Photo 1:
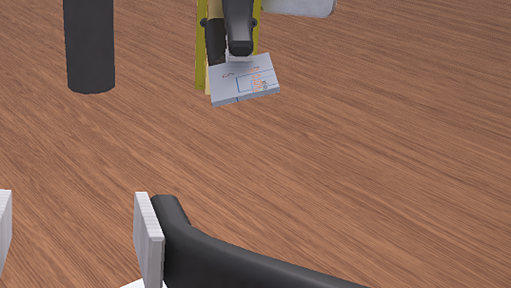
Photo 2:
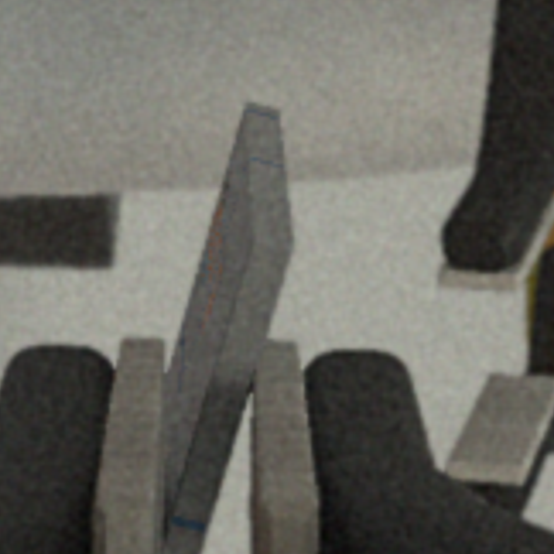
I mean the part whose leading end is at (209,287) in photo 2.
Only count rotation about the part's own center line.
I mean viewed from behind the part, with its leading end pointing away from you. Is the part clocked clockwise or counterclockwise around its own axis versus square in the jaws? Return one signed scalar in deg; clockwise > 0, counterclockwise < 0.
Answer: 15

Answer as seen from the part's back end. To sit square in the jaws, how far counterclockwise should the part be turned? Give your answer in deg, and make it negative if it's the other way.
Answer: 15

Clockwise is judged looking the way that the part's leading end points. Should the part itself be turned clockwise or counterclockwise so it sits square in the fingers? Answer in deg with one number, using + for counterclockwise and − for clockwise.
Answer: 15

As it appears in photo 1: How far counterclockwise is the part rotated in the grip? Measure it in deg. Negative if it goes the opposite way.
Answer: 15
